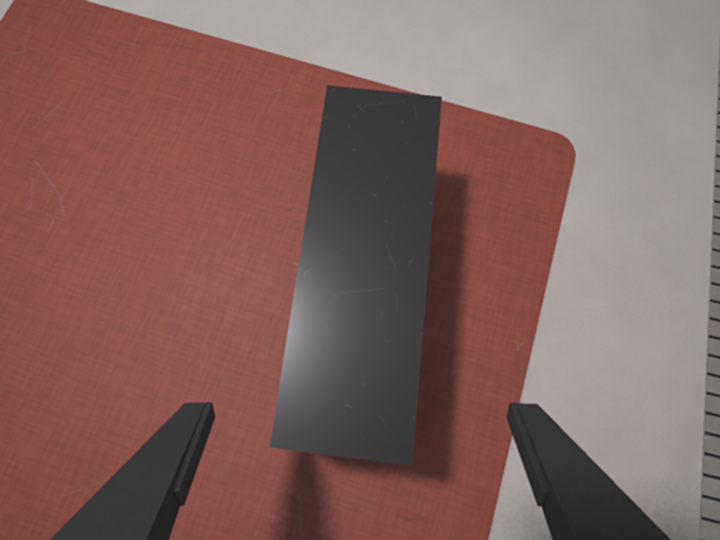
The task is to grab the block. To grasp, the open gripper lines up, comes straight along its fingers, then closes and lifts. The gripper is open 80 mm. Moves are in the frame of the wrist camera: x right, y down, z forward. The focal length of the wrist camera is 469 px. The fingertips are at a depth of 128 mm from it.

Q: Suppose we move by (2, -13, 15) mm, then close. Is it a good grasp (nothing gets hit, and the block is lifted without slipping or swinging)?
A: No.

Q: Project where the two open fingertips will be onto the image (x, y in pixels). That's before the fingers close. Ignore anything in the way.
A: (236, 352) and (498, 353)

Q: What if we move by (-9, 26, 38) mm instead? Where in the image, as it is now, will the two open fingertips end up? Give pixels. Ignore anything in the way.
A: (221, 452) and (447, 452)

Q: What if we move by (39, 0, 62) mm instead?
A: (358, 363) and (555, 363)

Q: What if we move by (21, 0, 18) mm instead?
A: (301, 391) and (558, 392)

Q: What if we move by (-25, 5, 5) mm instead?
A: (129, 422) and (412, 423)

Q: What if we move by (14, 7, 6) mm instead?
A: (268, 426) and (549, 427)

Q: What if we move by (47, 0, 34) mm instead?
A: (380, 379) and (611, 379)
